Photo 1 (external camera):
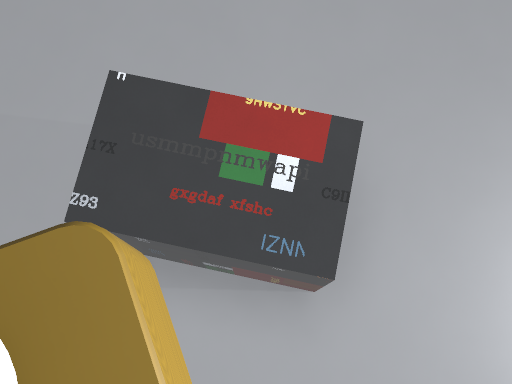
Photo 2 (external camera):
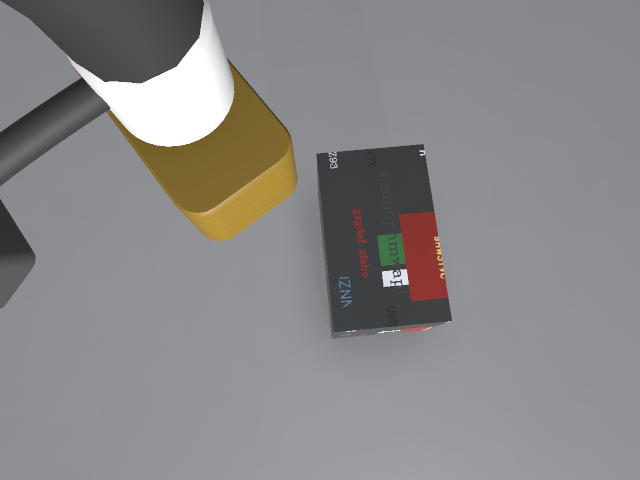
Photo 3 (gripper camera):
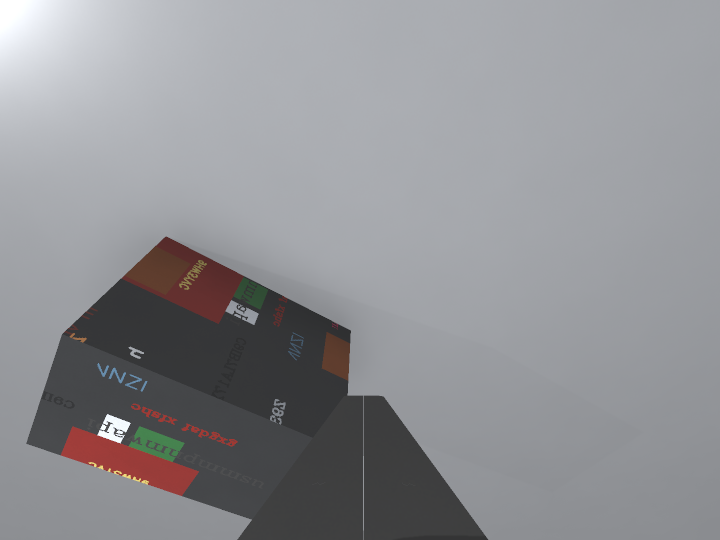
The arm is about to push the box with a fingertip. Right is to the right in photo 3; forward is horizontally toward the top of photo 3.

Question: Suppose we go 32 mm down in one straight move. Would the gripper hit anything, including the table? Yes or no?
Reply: No
